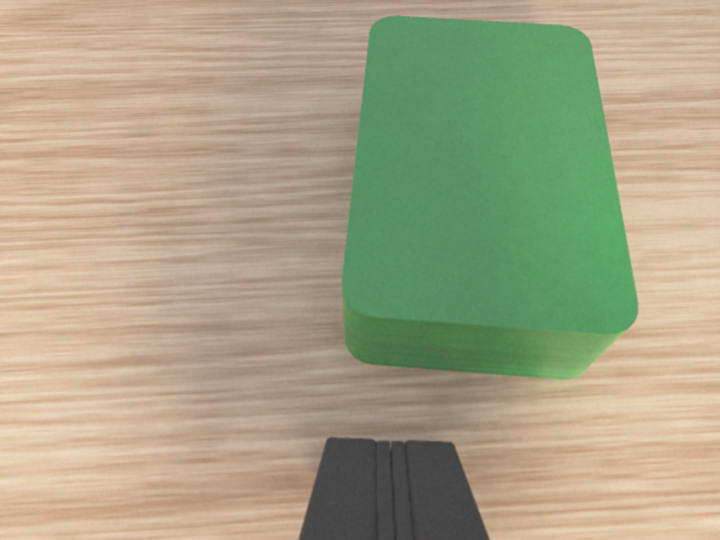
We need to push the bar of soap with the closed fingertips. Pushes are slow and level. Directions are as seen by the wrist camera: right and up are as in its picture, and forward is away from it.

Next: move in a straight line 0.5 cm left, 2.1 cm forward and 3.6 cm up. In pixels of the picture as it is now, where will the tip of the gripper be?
(358, 277)

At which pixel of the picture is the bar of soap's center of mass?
(473, 182)

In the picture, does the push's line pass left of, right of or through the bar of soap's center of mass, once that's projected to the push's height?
Left of it

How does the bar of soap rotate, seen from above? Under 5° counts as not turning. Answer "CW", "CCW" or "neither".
CW

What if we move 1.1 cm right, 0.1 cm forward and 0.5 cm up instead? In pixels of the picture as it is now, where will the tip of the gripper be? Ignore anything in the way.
(446, 454)
